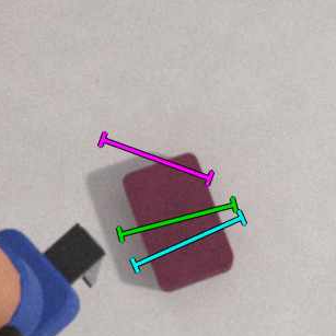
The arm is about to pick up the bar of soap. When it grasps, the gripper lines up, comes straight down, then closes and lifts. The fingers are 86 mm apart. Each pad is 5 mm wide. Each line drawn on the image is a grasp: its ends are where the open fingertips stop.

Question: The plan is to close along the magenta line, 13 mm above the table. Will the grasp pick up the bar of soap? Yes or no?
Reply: No
